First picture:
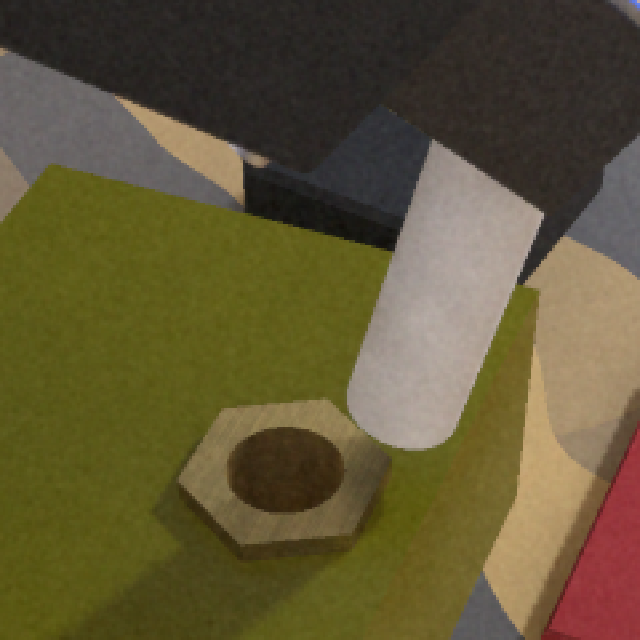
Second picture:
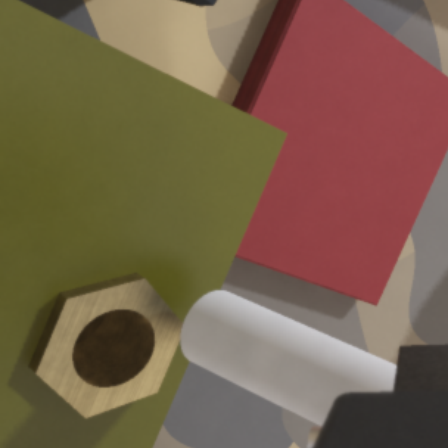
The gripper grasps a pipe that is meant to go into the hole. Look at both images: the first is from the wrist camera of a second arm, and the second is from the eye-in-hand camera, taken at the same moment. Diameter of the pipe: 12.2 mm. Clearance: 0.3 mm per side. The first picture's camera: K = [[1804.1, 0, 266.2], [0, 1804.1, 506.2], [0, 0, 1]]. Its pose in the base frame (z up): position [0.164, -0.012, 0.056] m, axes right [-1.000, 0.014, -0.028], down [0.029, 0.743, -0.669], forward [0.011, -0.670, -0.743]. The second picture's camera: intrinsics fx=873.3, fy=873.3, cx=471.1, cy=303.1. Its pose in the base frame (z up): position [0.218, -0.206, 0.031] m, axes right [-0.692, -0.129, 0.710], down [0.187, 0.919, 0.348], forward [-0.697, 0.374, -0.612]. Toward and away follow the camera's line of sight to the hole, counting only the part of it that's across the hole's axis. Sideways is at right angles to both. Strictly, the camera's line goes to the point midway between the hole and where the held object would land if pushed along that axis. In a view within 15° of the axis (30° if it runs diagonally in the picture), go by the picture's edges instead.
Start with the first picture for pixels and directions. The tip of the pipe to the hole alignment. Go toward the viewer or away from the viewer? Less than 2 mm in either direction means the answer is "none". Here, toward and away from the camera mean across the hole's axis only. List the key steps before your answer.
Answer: The first picture: tip at (402, 406), hole at (285, 469)
The second picture: tip at (211, 327), hole at (115, 348)
Let g be the gap along the axis, d the offset away from the first picture's camera, and s the offset to the right in the first picture
s ≈ 12.4 mm
In the first picture it looks 6.3 mm out along the axis: 0.68 g + 0.73 d - 0.03 s = 6.3
In the second picture it looks 8.1 mm out along the axis: 0.58 g - 0.6 d + 0.56 s = 8.1
Solving: g = 5.8 mm, d = 3.7 mm
Final answer: toward
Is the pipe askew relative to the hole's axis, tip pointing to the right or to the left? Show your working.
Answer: Tip at (402, 406)
20 mm back along its center line: (454, 267)
If it were straight, that would be at (407, 260)
The difference has a component of 47.1 px to the right
At about 10.3 px/mm, that's 47.1 / 10.3 = 4.6 mm
Its rear end leans asin(4.6 / 20) = 13° that way, so its tip points to the left
Final answer: left
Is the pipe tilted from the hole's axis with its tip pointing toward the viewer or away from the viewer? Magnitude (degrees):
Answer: 1 degree away
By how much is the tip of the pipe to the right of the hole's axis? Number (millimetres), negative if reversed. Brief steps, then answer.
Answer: Tip at (402, 406), hole at (285, 469)
Gap along the axis ≈ 5.9 mm
Pushed straight in, it lands at (400, 445)
Its miss has a component of 115.4 px to the right
Scale that way ≈ 9.31 px/mm
Offset = 115.4 / 9.31 = 12.4 mm
Final answer: +12.4
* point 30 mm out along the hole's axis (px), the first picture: (278, 252)
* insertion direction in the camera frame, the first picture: [0.03, 0.67, 0.74]
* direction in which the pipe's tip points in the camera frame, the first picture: [-0.20, 0.64, 0.74]
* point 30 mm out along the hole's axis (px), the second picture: (221, 436)
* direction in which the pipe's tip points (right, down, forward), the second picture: [-0.84, -0.32, 0.43]
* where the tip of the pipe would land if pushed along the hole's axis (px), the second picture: (191, 313)
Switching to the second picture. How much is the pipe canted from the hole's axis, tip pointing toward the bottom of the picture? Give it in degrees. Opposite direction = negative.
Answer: +8
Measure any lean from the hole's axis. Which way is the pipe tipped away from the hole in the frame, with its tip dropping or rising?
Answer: dropping
